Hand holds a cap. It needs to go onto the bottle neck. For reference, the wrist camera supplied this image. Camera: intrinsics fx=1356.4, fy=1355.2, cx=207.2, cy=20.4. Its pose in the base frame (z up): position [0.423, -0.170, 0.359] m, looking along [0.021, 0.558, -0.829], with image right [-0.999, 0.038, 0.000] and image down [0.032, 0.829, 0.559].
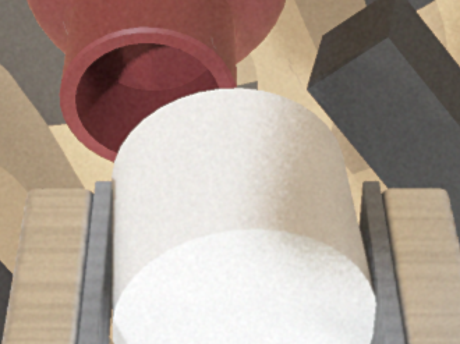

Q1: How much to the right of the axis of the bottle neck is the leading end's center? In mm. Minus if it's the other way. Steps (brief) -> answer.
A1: Leading end at [228, 179], bottle neck at [148, 102]
Gap along the axis ≈ 14.3 mm
Pushed straight on, it lands at [226, 105]
Its miss has a component of 78.5 px to the right
Scale that way ≈ 7.95 px/mm
Offset = 78.5 / 7.95 = 9.9 mm
=> 9.9

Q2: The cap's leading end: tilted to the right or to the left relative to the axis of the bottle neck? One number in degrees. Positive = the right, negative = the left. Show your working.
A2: Leading end at [228, 179]
20 mm back along its center line: [242, 306]
If it were straight, that would be at [230, 304]
The difference has a component of 12.0 px to the right
At about 9.53 px/mm, that's 12.0 / 9.53 = 1.3 mm
Its tail end leans asin(1.3 / 20) = 4° that way, so its leading end points to the left
=> -4

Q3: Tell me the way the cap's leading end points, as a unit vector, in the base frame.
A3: [0.06, -0.02, -1.00]

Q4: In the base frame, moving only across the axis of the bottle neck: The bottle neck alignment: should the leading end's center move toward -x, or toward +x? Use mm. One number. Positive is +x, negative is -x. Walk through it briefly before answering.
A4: Move to the right ≈ -9.9 mm, along [-1.00, 0.06, 0.00]
Move away from the viewer ≈ -0.1 mm, along [0.06, 1.00, 0.00]
x: -9.9 × -1.0 + -0.1 × 0.06 = 9.9 mm
=> 9.9

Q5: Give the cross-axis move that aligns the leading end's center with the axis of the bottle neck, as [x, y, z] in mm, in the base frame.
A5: [9.8, -0.7, 0.0]
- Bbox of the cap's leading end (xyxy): [111, 87, 343, 263]
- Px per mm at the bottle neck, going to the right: 8.0
